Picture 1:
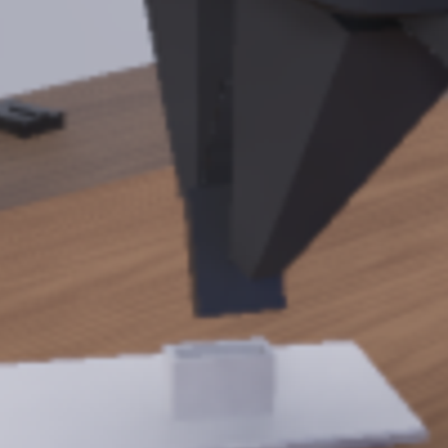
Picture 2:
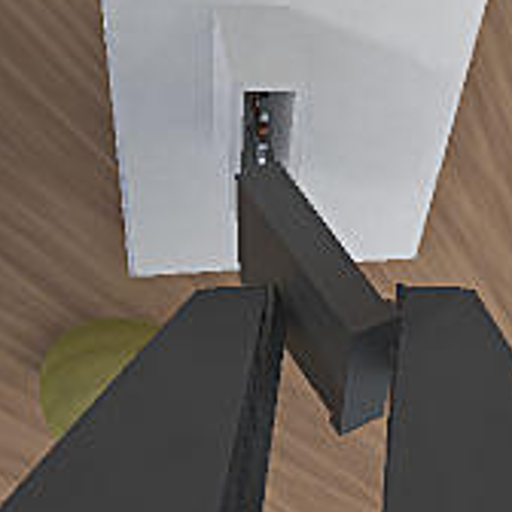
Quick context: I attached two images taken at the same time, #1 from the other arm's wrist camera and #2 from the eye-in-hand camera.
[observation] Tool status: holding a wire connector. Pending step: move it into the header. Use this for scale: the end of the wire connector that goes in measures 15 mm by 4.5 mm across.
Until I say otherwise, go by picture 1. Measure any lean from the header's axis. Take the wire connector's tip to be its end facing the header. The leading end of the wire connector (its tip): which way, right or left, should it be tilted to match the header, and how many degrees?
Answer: Left, 8°

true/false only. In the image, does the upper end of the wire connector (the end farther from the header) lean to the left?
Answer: true
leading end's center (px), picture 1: [239, 313]
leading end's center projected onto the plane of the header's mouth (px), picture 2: [245, 169]
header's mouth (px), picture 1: [219, 350]

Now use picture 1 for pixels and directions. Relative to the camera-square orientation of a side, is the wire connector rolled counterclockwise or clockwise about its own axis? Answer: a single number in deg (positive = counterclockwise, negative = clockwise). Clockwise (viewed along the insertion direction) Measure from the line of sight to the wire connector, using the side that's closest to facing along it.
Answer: 17
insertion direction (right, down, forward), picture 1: [-0.09, 0.93, 0.37]

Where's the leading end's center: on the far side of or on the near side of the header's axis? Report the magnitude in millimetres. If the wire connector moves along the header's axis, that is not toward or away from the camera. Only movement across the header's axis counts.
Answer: near side, 1 mm

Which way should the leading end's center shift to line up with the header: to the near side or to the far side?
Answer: far side

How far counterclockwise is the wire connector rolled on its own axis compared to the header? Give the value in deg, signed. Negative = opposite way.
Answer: 2

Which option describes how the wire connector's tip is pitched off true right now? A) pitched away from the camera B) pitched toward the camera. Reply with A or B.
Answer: B

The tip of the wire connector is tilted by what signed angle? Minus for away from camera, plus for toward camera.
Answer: +17°
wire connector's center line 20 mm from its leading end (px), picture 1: [229, 193]
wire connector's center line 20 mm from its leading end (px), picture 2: [360, 366]
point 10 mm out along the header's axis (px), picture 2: [283, 224]
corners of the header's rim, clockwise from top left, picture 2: [244, 90], [295, 90], [284, 201], [239, 202]
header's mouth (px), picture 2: [265, 149]
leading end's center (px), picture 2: [256, 221]
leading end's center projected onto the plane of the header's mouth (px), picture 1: [237, 353]
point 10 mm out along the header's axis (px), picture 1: [222, 294]

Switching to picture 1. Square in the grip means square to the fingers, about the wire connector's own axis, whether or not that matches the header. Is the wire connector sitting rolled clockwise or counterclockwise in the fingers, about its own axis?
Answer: clockwise
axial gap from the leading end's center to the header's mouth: 7 mm

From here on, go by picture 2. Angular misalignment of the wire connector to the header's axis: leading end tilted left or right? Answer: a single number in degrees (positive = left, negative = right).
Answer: 19
